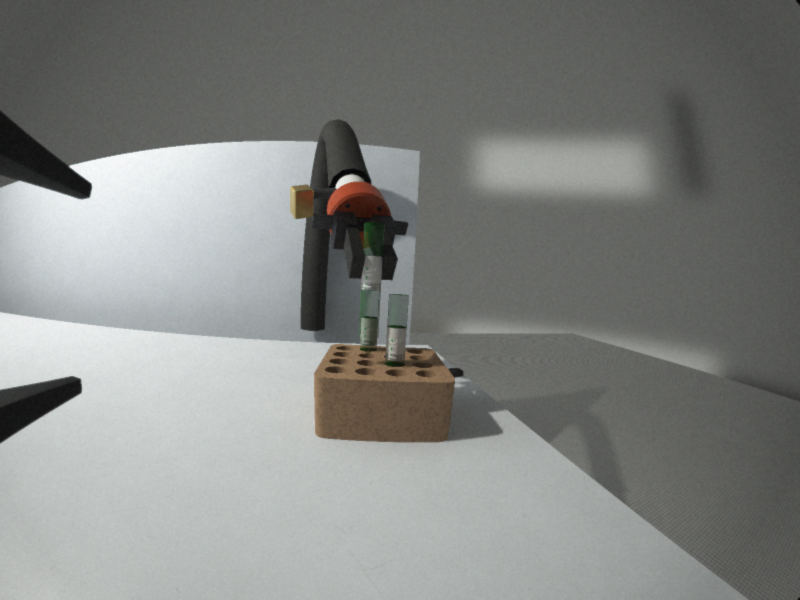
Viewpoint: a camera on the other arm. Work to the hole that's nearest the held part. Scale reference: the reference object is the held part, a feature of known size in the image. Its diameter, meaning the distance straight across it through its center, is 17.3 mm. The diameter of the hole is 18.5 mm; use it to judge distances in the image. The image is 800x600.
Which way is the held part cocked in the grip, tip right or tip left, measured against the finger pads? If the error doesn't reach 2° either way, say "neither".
neither
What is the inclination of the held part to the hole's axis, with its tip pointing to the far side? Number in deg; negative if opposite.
0
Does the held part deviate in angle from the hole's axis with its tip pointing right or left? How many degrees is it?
0°
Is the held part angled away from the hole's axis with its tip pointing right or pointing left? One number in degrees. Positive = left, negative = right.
0
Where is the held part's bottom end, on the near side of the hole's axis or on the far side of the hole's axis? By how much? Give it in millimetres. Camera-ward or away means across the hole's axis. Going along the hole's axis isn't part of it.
Hard to tell from this view: somewhere between 11 mm to the near side and 3 mm to the far side. I'd look again from closer, or from another side.
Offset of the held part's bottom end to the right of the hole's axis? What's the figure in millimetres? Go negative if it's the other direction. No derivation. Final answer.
0
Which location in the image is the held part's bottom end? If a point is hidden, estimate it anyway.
[367, 353]
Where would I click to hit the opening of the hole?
[366, 362]
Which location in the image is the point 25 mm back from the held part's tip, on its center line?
[369, 325]
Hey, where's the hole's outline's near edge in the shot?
[366, 365]
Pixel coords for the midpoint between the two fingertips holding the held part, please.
[373, 269]
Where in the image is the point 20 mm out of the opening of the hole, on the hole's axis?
[367, 341]
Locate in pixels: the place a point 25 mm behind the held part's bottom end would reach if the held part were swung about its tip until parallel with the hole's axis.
[368, 325]
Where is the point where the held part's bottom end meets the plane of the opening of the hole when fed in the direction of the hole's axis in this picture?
[367, 363]
